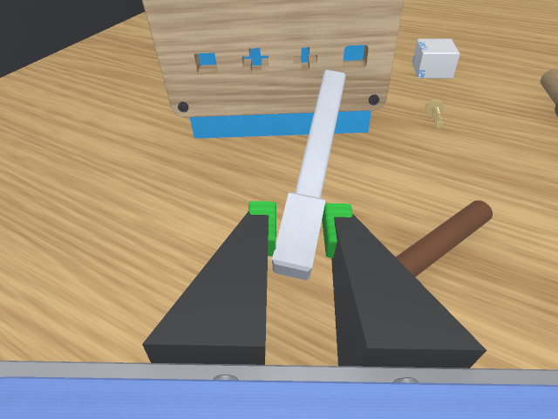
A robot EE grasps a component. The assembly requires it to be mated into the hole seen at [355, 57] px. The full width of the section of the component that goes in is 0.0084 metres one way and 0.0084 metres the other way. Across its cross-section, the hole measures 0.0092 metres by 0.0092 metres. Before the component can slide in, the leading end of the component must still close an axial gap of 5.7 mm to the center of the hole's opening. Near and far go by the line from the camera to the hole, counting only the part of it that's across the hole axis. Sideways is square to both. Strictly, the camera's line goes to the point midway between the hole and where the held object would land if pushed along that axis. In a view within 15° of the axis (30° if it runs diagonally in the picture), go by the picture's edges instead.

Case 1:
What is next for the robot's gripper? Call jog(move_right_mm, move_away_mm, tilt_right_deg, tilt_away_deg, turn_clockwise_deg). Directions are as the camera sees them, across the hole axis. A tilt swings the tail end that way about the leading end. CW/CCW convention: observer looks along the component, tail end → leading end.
jog(9.9, -2.8, 19, -14, -5)
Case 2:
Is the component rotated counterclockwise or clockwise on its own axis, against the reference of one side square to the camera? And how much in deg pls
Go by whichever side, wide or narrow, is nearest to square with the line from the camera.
2° counterclockwise
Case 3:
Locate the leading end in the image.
(333, 79)
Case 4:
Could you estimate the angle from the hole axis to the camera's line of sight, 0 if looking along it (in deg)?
26
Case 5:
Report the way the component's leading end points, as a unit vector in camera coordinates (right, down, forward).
[0.23, -0.88, 0.41]
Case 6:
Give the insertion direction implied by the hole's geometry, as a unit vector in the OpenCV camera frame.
[0.00, -0.71, 0.70]
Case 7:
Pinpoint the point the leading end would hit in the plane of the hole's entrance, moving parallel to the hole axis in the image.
(332, 72)
